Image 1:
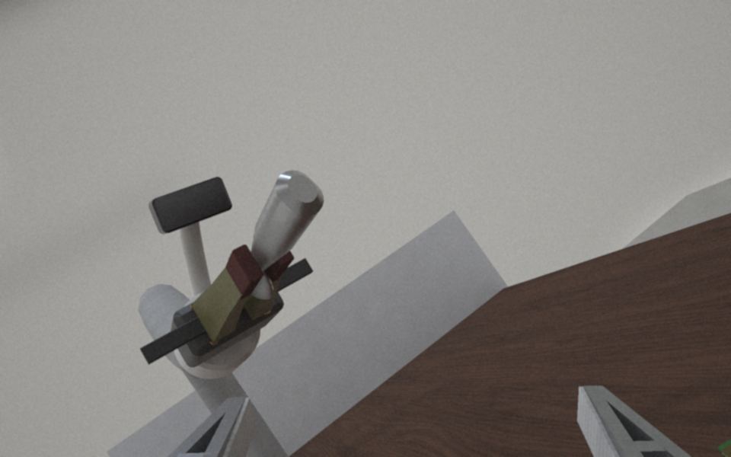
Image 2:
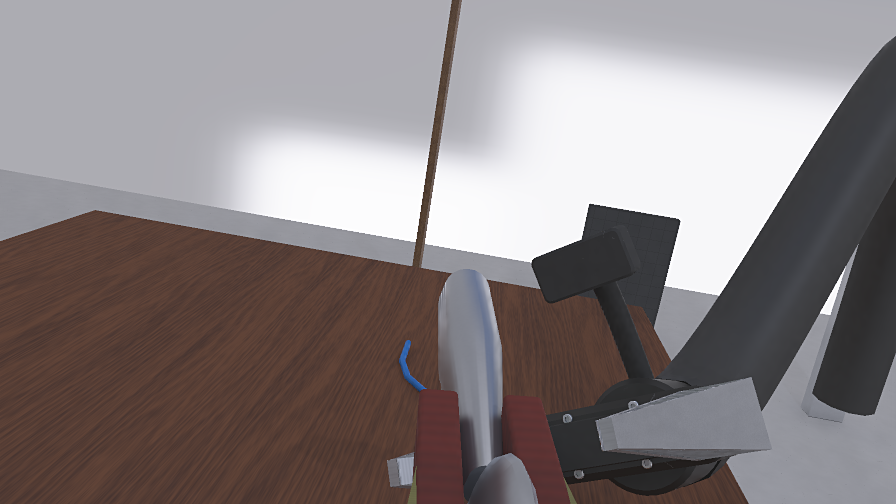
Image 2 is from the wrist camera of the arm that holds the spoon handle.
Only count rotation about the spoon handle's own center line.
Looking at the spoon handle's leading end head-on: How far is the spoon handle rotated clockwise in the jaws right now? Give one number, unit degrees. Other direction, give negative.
-15.5
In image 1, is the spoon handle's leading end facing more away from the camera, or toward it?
toward
